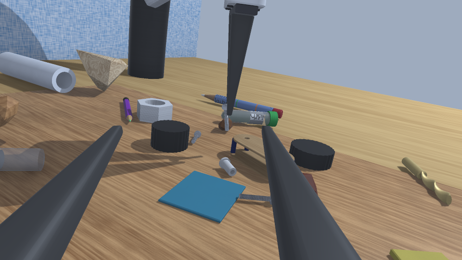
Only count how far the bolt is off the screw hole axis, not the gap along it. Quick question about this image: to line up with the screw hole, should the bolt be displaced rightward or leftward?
It should be displaced rightward.

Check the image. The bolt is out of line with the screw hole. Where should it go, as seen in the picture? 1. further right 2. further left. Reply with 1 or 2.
1

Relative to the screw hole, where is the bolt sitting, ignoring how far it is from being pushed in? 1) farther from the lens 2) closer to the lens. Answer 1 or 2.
2

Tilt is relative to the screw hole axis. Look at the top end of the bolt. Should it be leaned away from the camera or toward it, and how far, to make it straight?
Away from the camera, 15.5 degrees

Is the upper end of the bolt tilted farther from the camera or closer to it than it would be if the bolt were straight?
closer

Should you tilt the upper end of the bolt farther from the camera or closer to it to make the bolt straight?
farther

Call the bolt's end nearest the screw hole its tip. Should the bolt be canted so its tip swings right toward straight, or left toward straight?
Left

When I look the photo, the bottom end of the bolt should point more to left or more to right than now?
left

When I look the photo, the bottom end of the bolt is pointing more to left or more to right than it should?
right
